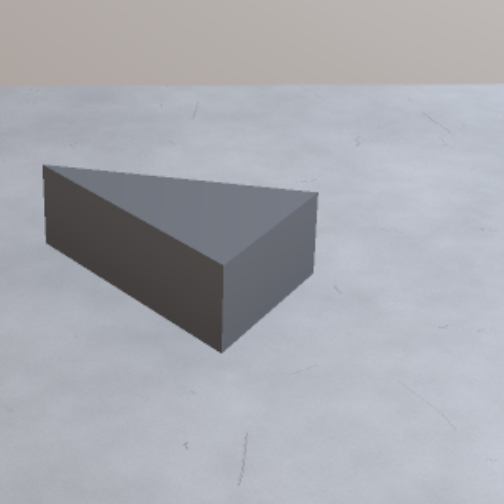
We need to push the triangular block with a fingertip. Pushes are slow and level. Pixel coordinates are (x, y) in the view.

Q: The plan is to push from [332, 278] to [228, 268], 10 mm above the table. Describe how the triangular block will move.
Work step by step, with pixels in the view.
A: In the view, it goes mostly left.
The center of mass is at [191, 246]. Projected to the push's height, it's at [190, 264].
The push's line passes through the center of mass.
Pushing left, through the center of mass, slides it with almost no turn.
Answer: It slides along with almost no turn.
